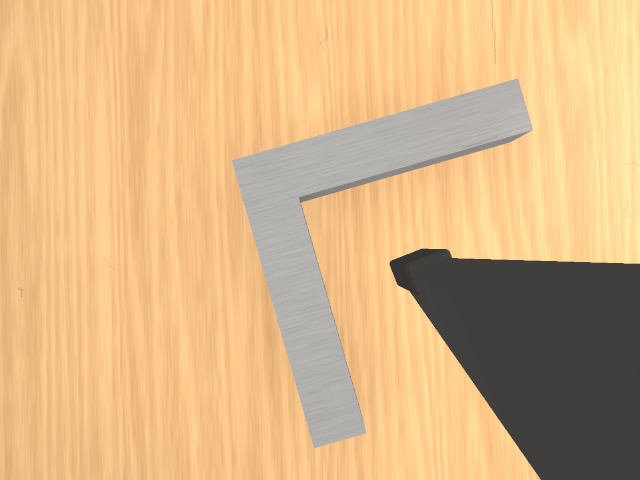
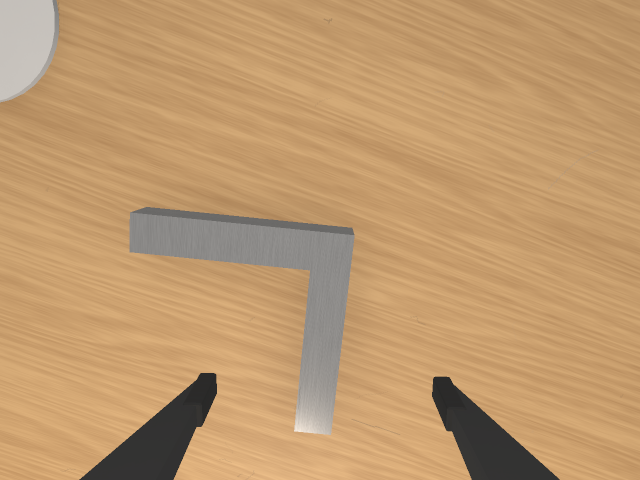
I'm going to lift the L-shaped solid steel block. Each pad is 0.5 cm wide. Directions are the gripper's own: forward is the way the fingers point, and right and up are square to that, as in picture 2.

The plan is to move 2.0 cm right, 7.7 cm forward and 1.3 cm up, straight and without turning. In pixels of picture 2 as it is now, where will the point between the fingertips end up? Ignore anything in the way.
[364, 284]

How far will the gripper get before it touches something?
All the way

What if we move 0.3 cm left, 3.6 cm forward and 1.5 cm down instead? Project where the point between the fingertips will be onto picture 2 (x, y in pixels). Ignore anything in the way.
[318, 372]

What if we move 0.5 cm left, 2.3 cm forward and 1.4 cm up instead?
[313, 322]

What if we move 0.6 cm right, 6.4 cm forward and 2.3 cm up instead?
[337, 272]
